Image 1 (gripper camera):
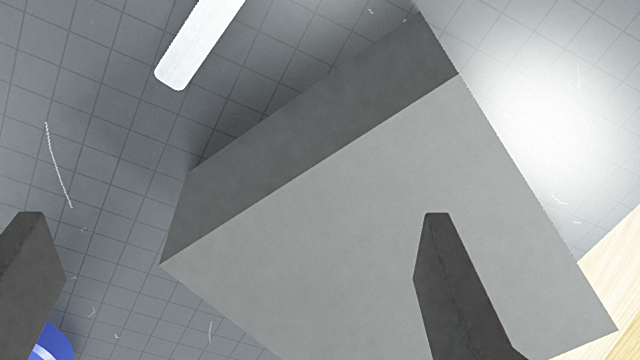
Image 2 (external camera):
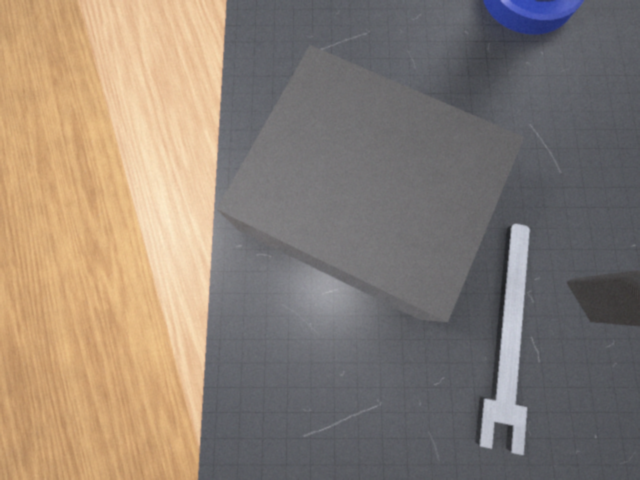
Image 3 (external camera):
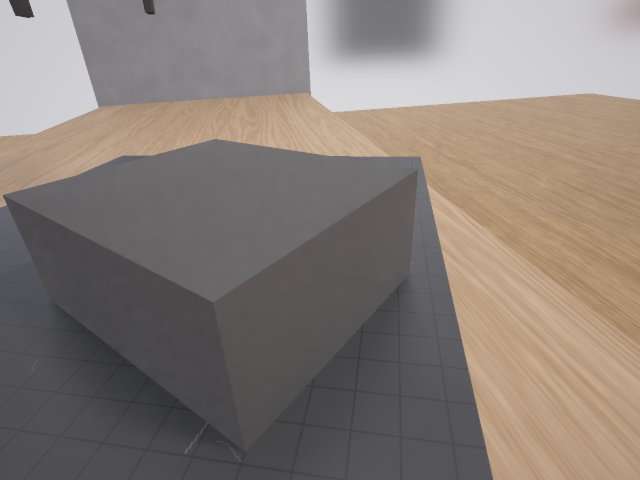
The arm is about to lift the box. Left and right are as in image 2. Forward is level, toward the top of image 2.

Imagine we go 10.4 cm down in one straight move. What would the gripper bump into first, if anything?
Nothing
